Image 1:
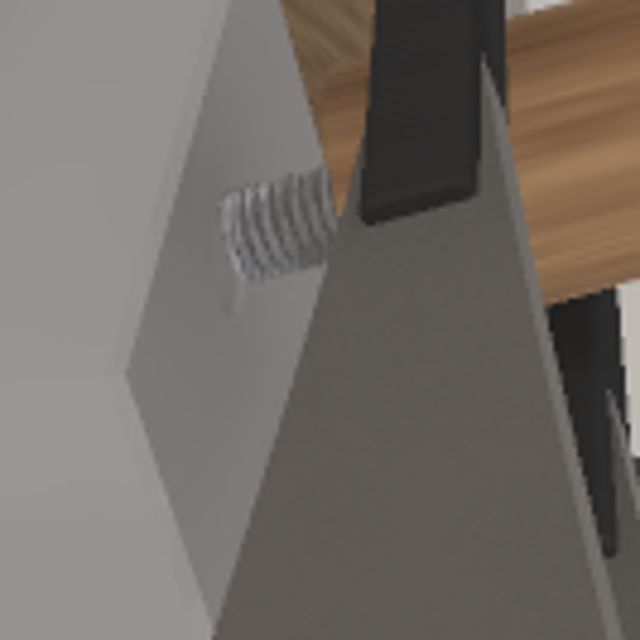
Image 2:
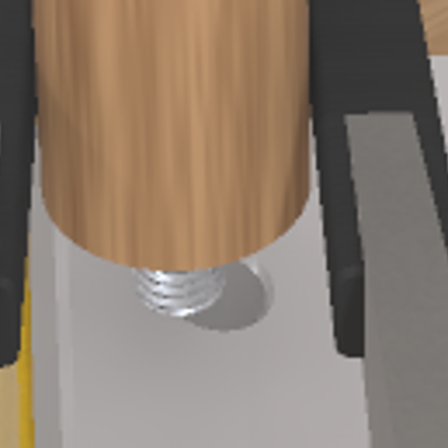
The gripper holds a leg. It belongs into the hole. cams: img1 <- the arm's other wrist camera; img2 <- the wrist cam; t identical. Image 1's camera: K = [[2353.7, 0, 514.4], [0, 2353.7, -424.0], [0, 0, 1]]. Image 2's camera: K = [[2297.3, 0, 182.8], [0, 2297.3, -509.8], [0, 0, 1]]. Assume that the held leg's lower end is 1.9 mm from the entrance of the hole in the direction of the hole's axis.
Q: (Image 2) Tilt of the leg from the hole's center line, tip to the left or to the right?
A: Right
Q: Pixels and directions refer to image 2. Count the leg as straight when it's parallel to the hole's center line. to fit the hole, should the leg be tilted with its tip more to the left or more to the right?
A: left
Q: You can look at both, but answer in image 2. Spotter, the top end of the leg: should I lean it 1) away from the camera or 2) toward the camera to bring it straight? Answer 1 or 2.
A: 2
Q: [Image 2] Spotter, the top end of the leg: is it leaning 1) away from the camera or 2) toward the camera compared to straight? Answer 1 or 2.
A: 1
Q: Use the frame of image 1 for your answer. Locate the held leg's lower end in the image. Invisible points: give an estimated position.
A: (237, 238)
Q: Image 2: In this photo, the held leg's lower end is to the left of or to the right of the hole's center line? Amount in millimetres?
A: Left, 3.3 mm
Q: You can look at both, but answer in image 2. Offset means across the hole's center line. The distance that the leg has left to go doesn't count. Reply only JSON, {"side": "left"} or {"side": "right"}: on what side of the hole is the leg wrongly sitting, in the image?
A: {"side": "left"}
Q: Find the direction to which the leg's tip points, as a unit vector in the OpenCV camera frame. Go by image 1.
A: [-0.95, 0.29, 0.10]
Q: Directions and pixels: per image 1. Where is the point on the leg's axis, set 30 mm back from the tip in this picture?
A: (585, 143)
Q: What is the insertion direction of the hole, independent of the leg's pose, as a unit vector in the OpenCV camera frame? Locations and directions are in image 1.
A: [-0.98, 0.13, 0.14]
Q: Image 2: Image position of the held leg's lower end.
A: (179, 286)
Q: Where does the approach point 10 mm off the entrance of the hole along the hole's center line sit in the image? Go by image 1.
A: (345, 247)
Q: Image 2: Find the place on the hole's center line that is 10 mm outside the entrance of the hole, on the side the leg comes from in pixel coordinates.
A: (231, 202)
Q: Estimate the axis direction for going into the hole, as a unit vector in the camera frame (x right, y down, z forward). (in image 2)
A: [-0.11, 0.88, 0.45]
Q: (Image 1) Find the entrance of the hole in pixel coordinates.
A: (229, 258)
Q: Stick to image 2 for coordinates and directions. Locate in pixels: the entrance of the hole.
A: (217, 286)
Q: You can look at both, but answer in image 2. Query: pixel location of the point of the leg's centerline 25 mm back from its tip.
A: (172, 46)
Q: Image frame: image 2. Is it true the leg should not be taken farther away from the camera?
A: No
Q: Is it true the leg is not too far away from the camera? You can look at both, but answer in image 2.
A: Yes
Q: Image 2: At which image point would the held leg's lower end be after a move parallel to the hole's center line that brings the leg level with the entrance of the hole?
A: (177, 302)
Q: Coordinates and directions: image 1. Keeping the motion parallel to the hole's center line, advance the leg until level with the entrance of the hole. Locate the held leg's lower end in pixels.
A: (215, 240)
